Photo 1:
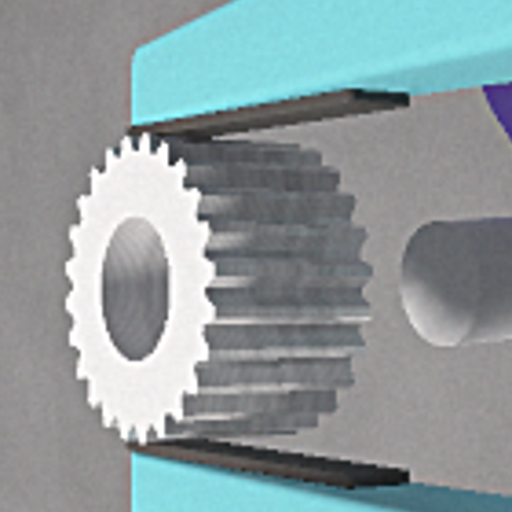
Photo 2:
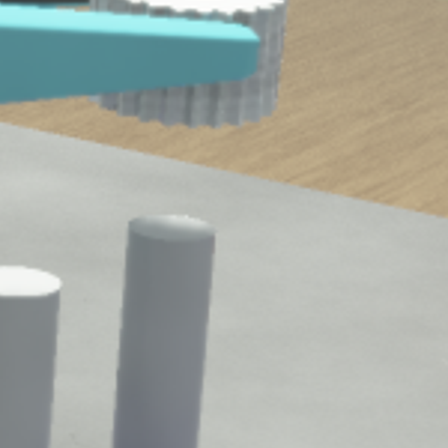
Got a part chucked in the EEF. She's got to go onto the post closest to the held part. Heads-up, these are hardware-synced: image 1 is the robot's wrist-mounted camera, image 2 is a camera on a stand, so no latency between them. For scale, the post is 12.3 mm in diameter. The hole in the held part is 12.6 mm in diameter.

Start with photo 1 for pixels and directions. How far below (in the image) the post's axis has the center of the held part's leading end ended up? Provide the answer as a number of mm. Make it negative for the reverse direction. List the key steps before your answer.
Leading end at (285, 288), post at (439, 283)
Gap along the axis ≈ 18.9 mm
Pushed straight on, it lands at (443, 275)
Its miss has a component of 8.1 px up in the image
Scale that way ≈ 10.23 px/mm
Offset = 8.1 / 10.23 = 0.8 mm
Answer: -0.8
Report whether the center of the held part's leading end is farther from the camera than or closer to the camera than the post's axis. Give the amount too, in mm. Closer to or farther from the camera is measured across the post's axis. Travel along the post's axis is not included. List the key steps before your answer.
Photo 1: leading end at (285, 288), post at (439, 283)
Photo 2: leading end at (179, 97), post at (171, 227)
Let g be the gap along the axis, d the offset away from photo 1's camera, and s the offset downward in photo 1
s ≈ -0.8 mm
In photo 1 it looks 14.1 mm out along the axis: 0.77 g + 0.64 d = 14.1
In photo 2 it looks -0.4 mm across the axis (right is positive): 0.93 d - 0.36 s = -0.4
Solving: g = 18.9 mm, d = -0.7 mm
Answer: 0.7 mm closer
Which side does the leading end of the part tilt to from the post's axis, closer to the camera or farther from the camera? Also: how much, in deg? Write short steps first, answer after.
Leading end at (285, 288)
10 mm back along its center line: (192, 288)
If it were straight, that would be at (192, 296)
The difference has a component of 0.3 px closer to the camera
At about 5.78 px/mm, that's 0.3 / 5.78 = 0.1 mm
Its tail end leans asin(0.1 / 10) = 1° that way, so its leading end points farther from the camera
Answer: 1° farther
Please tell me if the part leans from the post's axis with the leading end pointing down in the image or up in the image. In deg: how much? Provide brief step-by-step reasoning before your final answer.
Leading end at (285, 288)
10 mm back along its center line: (192, 288)
If it were straight, that would be at (192, 296)
The difference has a component of 7.9 px up in the image
At about 11.32 px/mm, that's 7.9 / 11.32 = 0.7 mm
Its tail end leans asin(0.7 / 10) = 4° that way, so its leading end points down in the image
Answer: 4° down
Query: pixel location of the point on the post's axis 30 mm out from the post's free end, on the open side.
(177, 307)
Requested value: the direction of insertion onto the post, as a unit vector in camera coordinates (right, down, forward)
[0.85, -0.07, 0.52]
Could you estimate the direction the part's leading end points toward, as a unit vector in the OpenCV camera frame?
[0.85, 0.00, 0.53]
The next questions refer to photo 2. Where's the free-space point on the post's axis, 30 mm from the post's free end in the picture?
(188, 15)
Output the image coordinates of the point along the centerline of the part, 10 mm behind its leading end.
(186, 26)
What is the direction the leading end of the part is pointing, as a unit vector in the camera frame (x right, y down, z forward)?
[-0.08, 0.92, 0.37]
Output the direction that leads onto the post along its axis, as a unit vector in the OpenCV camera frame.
[-0.07, 0.95, 0.31]
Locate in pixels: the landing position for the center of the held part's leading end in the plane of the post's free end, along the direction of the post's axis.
(168, 229)
